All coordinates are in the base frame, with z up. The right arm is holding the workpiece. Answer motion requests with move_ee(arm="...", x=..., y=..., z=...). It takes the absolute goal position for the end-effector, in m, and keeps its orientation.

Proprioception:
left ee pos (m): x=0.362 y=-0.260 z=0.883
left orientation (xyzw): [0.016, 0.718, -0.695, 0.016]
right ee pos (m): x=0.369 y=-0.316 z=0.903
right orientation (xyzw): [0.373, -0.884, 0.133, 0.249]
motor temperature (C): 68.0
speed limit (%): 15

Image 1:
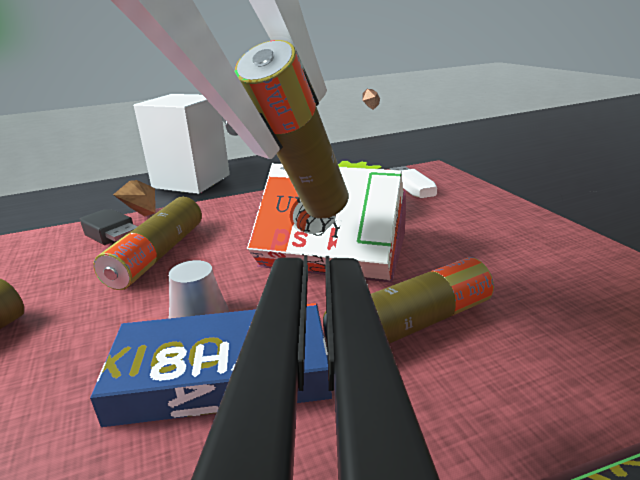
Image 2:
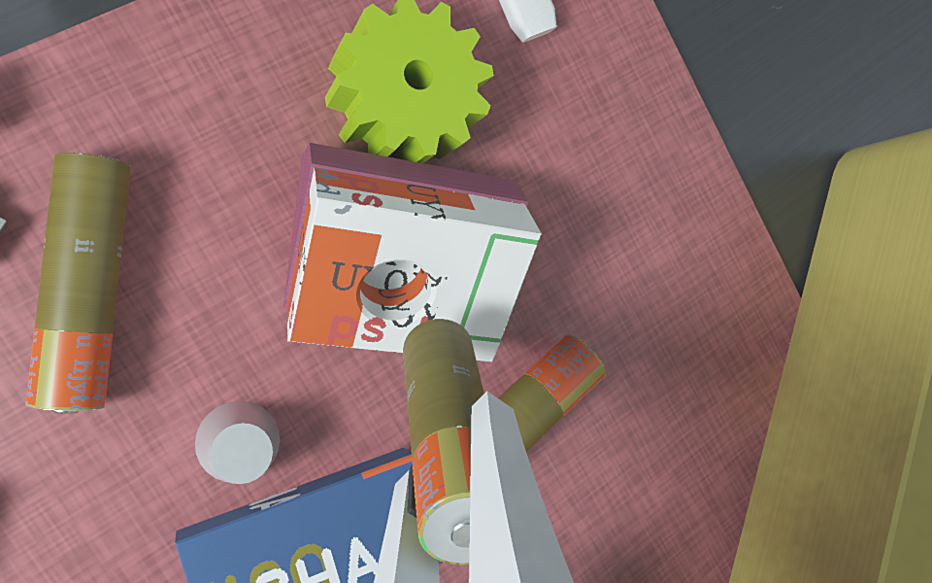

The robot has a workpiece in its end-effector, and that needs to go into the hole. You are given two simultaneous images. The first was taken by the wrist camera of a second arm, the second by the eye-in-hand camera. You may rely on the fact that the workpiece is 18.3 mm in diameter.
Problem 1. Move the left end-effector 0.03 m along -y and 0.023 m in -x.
move_ee(arm="left", x=0.339, y=-0.290, z=0.883)
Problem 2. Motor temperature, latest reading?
68.0 C
